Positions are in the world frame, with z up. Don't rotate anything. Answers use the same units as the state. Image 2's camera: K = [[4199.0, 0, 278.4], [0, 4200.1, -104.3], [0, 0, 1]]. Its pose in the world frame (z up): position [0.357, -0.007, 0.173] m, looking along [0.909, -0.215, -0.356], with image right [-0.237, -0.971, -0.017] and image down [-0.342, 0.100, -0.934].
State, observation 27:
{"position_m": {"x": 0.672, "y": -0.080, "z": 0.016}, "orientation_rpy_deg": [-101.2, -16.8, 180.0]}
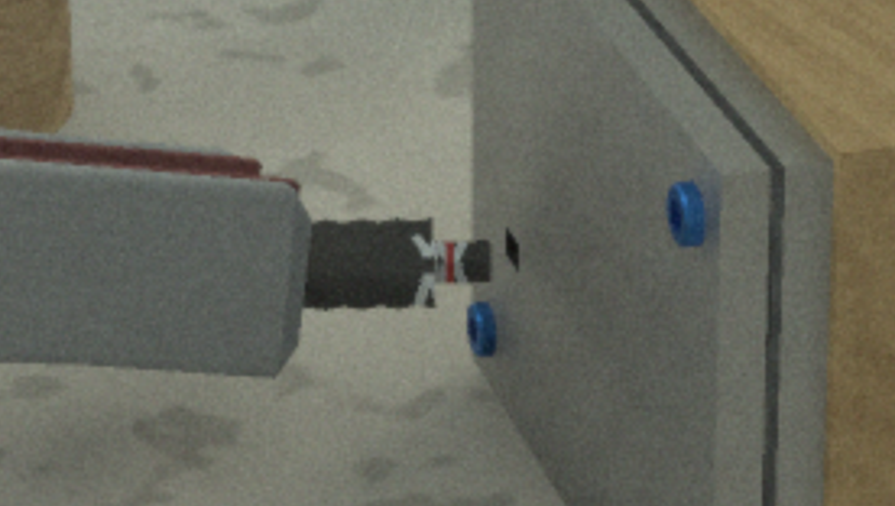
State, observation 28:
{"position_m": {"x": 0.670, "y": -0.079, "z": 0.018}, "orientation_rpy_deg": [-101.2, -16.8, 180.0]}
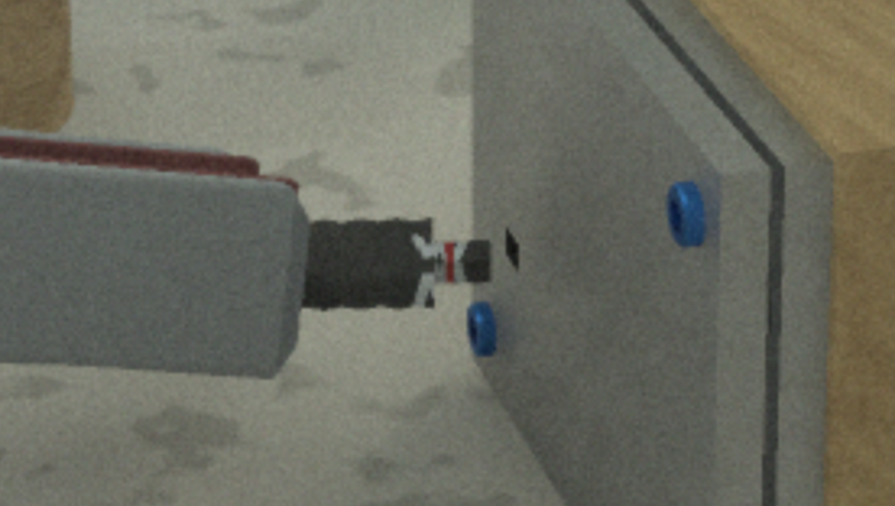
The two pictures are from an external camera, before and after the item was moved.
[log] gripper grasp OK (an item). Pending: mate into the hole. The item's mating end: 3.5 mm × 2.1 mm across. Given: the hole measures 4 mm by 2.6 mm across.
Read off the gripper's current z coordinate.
0.018 m

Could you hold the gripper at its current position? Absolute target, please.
{"x": 0.670, "y": -0.079, "z": 0.018}

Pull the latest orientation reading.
[-101.2, -16.8, 180.0]
